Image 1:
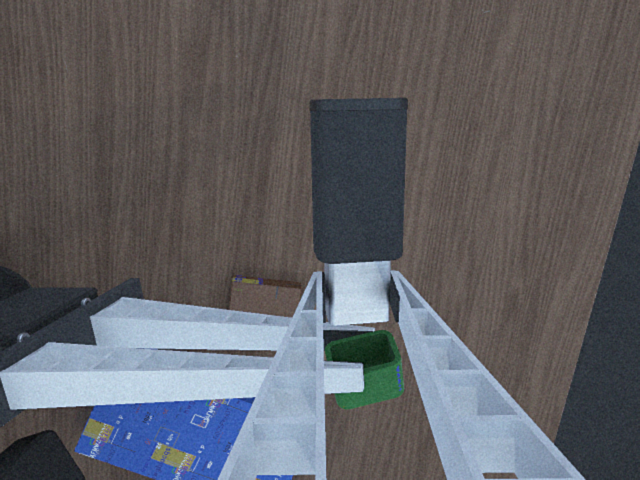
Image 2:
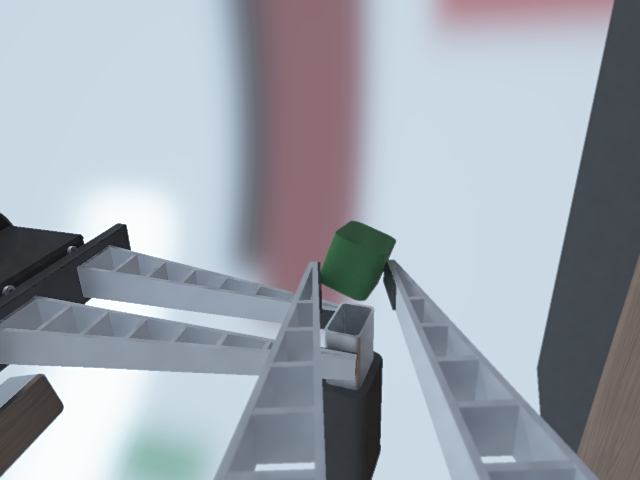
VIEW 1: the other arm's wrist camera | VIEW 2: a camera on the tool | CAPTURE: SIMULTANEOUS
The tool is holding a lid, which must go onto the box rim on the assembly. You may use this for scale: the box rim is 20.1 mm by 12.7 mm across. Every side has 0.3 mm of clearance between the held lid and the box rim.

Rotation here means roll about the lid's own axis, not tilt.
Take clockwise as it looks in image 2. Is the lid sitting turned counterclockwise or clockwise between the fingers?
clockwise
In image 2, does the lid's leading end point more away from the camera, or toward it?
away
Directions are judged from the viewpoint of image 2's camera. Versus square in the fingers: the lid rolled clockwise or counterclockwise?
clockwise
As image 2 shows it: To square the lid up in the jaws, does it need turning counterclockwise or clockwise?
counterclockwise
